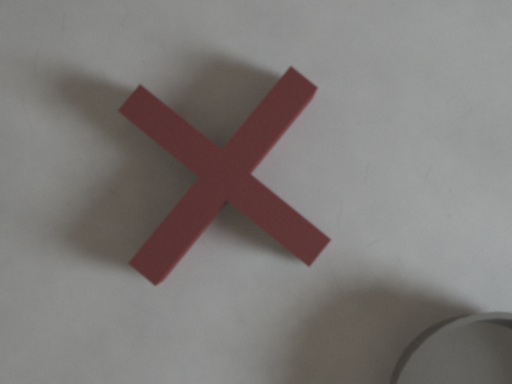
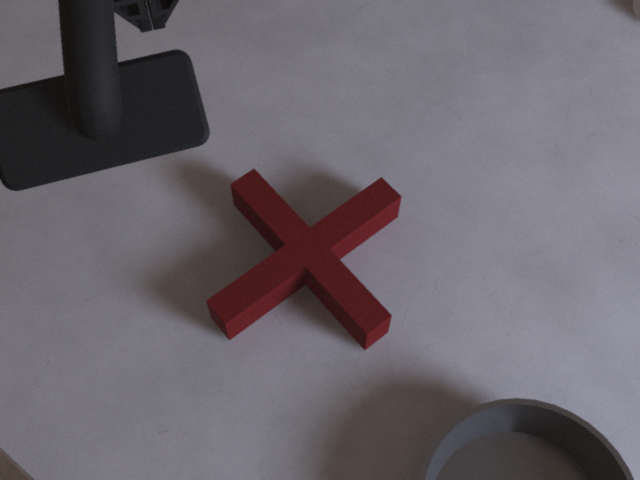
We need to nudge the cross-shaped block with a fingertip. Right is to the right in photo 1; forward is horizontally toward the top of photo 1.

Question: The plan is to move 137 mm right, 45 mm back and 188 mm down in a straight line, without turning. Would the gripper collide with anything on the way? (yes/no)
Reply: yes
